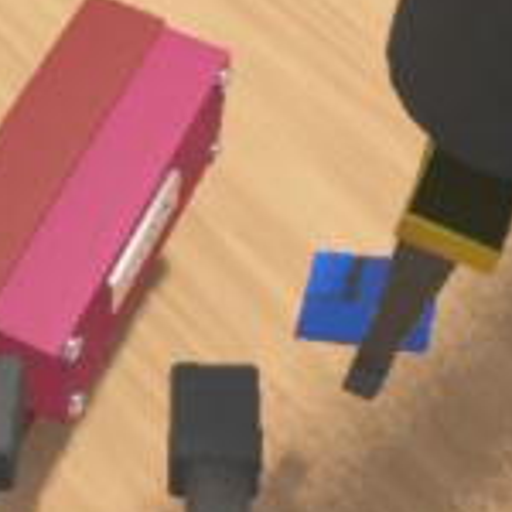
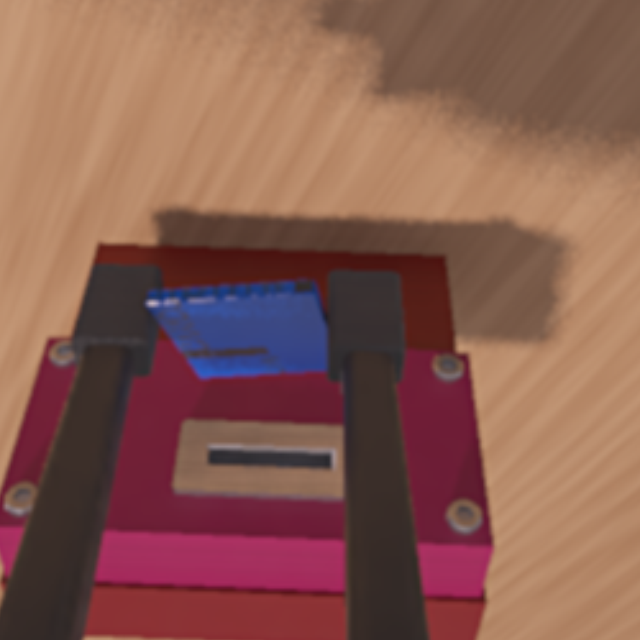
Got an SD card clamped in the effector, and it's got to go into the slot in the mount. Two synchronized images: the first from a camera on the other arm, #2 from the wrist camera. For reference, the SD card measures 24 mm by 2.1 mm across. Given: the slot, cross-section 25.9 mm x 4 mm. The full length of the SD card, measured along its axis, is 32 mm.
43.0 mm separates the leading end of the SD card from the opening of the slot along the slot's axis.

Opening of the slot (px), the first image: (146, 242)
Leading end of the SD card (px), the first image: (305, 293)
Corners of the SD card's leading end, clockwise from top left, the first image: (315, 250), (316, 254), (294, 338), (293, 334)
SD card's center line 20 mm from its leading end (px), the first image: (385, 302)
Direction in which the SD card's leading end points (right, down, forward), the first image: [-0.92, -0.08, 0.38]
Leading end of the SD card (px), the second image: (270, 368)
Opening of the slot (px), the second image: (270, 457)
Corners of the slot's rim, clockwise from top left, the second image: (208, 446), (333, 451), (333, 468), (206, 463)
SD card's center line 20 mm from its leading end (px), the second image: (246, 323)
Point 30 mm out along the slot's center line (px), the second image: (269, 364)
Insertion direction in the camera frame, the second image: [-0.02, 0.78, 0.62]
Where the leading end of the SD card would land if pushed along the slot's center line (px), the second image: (271, 506)
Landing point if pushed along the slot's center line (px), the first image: (145, 224)

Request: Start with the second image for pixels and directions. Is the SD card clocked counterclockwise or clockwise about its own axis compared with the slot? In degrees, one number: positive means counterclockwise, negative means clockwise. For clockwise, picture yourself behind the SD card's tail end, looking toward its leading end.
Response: 0.7

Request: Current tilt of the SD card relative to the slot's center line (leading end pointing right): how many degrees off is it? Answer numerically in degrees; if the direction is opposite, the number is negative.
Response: 10.4

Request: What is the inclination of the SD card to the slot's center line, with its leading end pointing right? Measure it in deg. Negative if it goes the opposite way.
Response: 10.4

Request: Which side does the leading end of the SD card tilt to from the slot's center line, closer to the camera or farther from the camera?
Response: Farther

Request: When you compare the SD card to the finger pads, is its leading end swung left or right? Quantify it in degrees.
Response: 9.4° right

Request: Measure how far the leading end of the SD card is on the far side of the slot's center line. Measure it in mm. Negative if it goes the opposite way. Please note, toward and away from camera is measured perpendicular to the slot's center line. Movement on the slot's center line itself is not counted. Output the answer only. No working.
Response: -10.9

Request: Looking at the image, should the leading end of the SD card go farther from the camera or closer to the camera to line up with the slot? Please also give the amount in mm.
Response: 10.9 mm farther

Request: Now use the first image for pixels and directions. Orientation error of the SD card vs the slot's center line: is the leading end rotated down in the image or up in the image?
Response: Down

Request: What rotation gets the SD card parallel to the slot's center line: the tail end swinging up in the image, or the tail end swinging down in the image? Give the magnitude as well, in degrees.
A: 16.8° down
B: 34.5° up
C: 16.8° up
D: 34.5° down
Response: A
